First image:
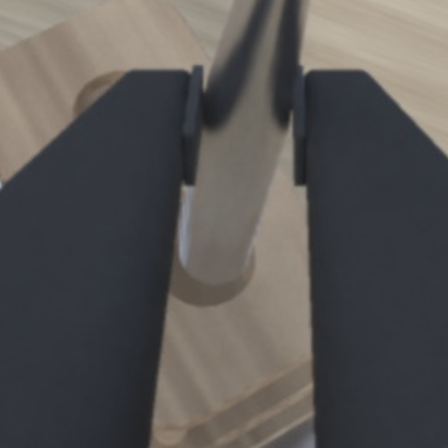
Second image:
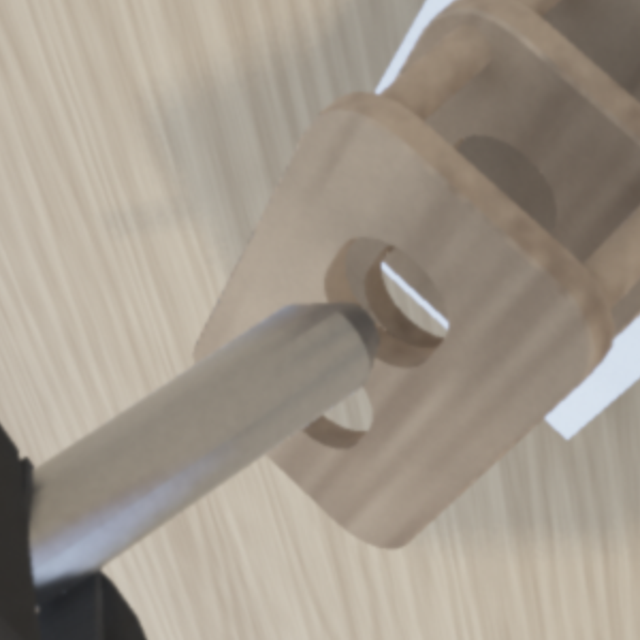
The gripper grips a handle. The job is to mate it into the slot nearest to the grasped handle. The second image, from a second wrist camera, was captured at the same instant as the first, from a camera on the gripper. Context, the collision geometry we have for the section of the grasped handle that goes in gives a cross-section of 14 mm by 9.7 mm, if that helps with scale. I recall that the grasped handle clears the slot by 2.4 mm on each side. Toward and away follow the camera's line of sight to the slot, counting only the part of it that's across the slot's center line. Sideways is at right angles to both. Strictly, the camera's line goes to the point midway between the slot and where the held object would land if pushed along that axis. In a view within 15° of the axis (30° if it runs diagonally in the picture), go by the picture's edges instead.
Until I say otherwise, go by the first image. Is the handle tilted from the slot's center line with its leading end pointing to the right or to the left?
left
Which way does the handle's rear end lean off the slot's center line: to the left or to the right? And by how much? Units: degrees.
8 degrees right
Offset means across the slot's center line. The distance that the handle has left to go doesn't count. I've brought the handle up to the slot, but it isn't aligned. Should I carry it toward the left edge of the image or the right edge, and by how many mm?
The left edge, 1.7 mm
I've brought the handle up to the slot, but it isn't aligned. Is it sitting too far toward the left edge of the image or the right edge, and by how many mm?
The right edge, 1.7 mm
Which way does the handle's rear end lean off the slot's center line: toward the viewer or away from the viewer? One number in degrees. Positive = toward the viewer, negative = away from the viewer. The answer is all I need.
-2
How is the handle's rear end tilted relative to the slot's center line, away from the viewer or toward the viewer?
away
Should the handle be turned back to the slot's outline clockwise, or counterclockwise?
counterclockwise
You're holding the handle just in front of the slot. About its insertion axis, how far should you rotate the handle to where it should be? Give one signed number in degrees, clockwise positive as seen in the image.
-31°
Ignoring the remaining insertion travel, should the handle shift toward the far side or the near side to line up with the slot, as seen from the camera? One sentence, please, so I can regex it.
It should shift toward the far side.
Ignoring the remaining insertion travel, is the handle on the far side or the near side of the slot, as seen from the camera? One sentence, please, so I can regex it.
It is on the near side.
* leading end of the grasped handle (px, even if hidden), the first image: [211, 249]
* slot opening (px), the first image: [199, 246]
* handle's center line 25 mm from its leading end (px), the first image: [232, 165]
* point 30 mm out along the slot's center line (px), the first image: [190, 157]
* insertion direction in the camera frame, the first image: [-0.04, 0.52, 0.85]
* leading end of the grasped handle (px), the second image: [351, 327]
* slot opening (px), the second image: [383, 304]
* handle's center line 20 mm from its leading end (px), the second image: [203, 426]
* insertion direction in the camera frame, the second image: [0.68, -0.62, 0.39]
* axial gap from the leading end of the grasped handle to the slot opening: 7.3 mm
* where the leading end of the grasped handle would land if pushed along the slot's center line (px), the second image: [394, 286]
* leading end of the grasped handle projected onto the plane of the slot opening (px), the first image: [213, 267]
